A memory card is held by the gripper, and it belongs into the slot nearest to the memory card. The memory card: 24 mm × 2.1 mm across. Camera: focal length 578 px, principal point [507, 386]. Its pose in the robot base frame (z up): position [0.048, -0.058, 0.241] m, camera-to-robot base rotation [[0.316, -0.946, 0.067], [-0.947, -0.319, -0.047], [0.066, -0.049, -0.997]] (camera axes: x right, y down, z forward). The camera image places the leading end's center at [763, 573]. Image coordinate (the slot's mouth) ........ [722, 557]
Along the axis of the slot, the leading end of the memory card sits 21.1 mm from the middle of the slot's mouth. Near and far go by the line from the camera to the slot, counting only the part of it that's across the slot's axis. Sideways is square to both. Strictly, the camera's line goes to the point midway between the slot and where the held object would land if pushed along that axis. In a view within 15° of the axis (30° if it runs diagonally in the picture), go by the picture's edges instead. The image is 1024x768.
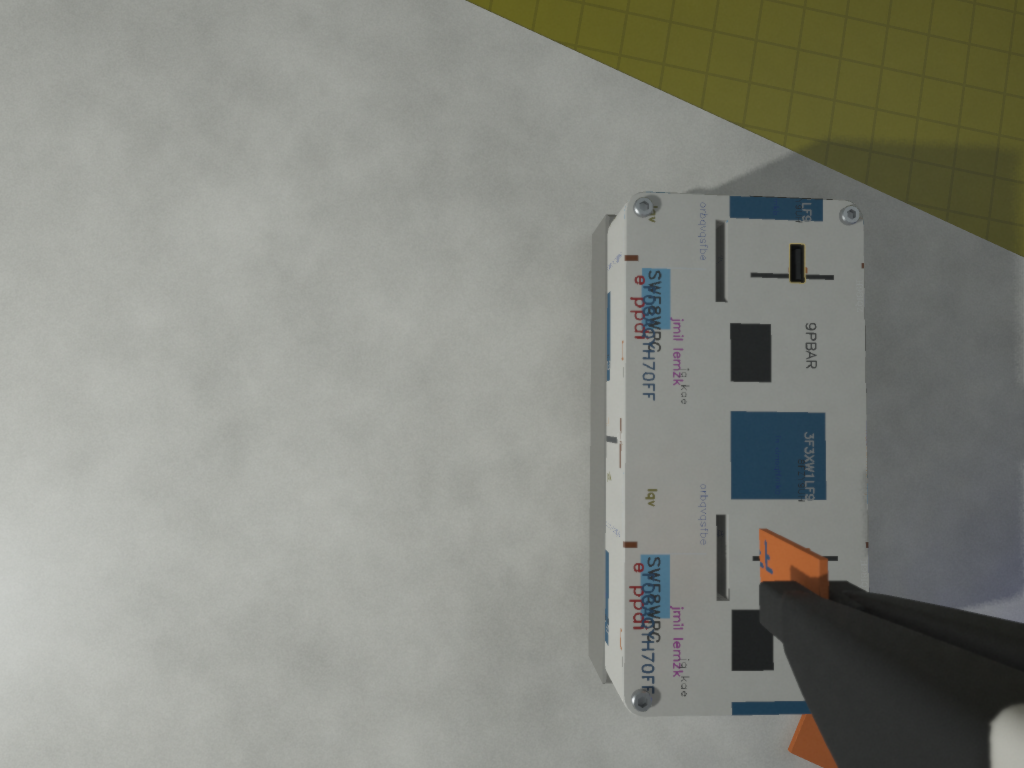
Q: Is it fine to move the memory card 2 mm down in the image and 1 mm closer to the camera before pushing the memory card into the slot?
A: No. Tilt the memory card's back end 3.2° up in the image and 5.1° farther from the camera, pivoting on its leading end. Then make that move, and guide it straight in.
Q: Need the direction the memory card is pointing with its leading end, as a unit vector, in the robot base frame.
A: [0.04, -0.10, -0.99]
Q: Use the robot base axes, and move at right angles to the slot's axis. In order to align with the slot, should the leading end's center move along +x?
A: No
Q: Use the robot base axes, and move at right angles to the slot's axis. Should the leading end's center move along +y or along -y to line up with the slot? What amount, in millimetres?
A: +y, 1 mm
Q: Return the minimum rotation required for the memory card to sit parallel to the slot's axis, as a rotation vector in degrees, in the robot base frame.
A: [6, 2, 0]
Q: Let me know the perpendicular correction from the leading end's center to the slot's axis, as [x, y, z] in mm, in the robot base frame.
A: [-1.3, 1.5, 0.0]
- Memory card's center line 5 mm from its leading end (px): [771, 579]
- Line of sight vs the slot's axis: 27.0°
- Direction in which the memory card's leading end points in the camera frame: [0.04, 0.04, 1.00]
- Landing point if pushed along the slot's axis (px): [728, 554]
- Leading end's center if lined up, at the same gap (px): [757, 577]
